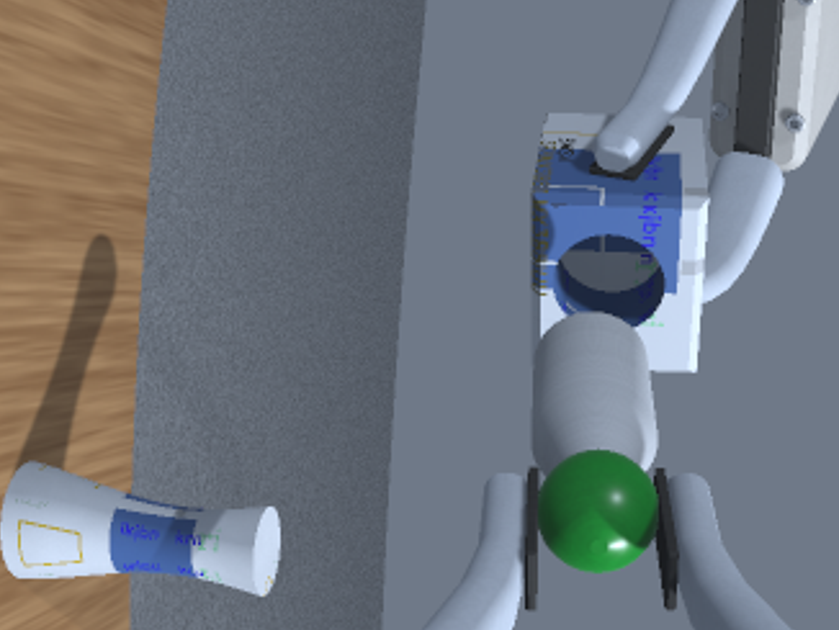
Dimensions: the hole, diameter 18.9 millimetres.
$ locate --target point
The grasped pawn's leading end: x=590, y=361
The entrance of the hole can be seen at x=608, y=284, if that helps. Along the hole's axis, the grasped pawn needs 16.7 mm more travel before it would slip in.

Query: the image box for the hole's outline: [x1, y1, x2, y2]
[553, 234, 664, 332]
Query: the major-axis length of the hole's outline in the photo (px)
112 px
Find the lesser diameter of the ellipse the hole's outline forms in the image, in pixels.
97 px
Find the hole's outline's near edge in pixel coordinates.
x=612, y=234
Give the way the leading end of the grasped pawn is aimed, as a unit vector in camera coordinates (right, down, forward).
[-0.05, -0.44, 0.90]
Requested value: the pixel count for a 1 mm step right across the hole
6.0
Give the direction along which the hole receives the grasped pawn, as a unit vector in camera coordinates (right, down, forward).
[0.02, -0.52, 0.85]
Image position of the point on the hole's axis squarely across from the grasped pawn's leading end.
x=605, y=336
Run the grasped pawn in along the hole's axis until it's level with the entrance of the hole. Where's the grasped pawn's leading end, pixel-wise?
x=594, y=308
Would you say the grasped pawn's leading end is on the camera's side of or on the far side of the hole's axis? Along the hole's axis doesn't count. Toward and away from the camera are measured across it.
Far side
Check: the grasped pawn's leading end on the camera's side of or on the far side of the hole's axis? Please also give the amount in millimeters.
Far side, 4.8 mm
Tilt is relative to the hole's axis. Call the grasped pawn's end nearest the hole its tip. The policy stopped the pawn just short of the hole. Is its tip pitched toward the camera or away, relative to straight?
Its tip is pitched away from the camera.
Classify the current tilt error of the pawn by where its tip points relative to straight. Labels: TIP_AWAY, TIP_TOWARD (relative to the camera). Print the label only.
TIP_AWAY
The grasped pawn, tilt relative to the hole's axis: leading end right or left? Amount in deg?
Left, 3 deg
